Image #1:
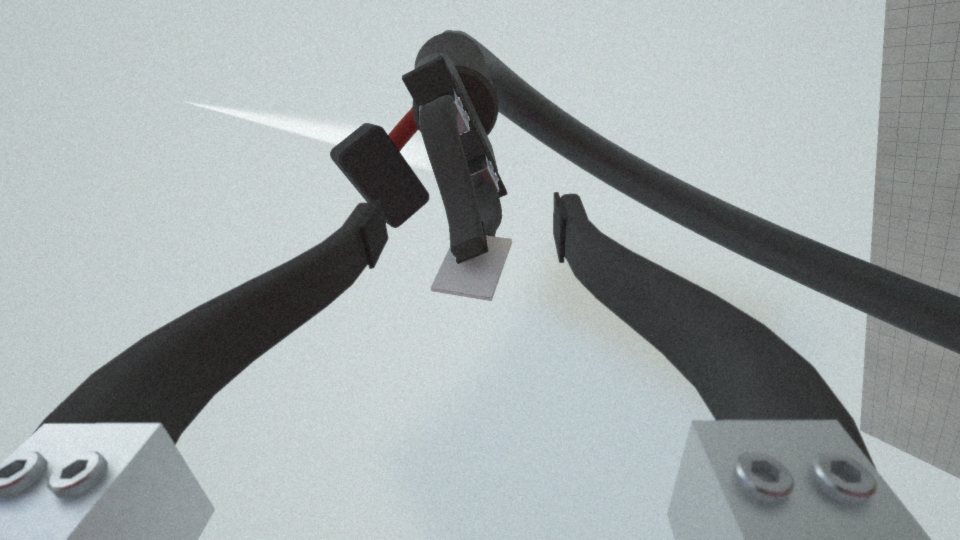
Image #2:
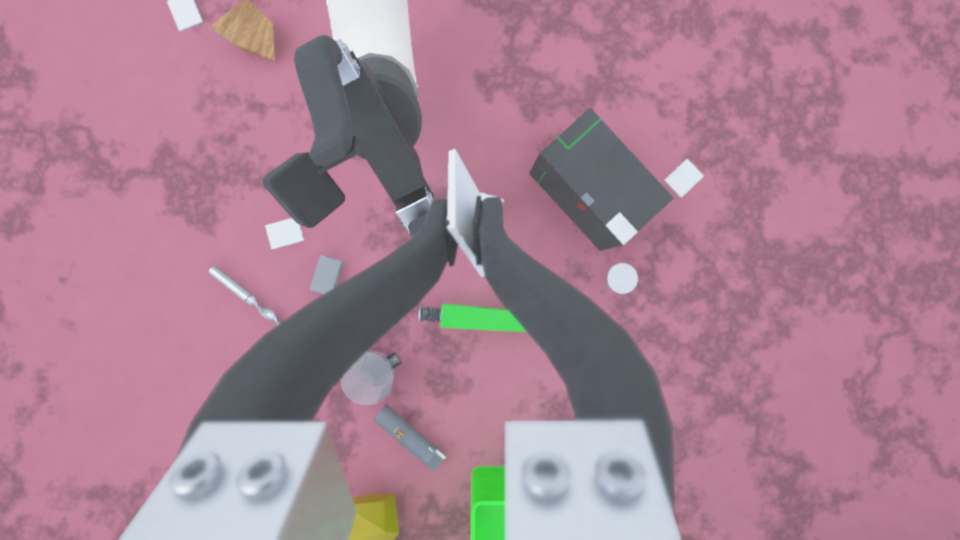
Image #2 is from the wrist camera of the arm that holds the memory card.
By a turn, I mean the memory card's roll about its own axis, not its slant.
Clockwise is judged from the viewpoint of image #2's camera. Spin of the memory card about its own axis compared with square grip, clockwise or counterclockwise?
counterclockwise
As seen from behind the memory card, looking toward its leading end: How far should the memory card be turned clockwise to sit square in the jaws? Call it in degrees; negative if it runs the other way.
+17
